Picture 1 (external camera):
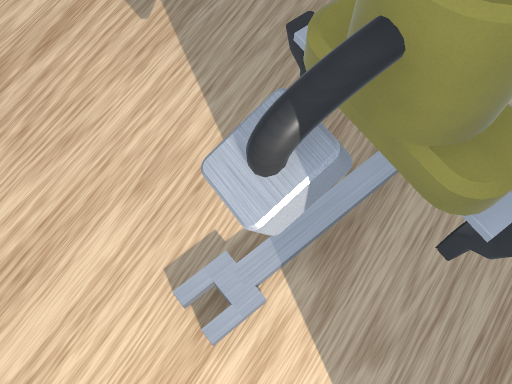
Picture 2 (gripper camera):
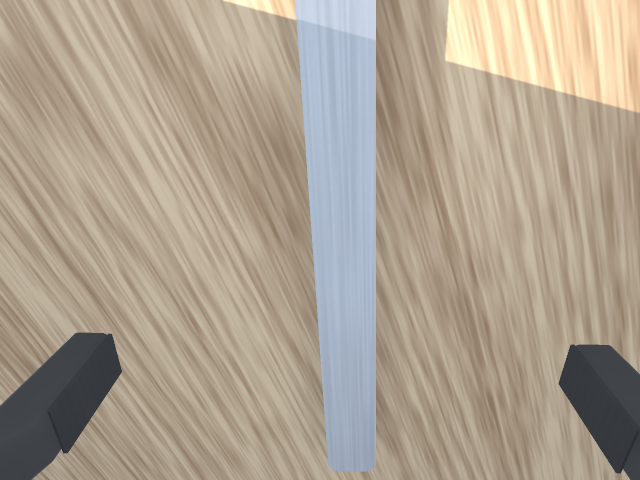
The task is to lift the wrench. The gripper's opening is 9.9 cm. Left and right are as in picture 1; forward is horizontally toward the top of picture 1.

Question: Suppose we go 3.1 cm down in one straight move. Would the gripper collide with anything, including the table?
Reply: Yes
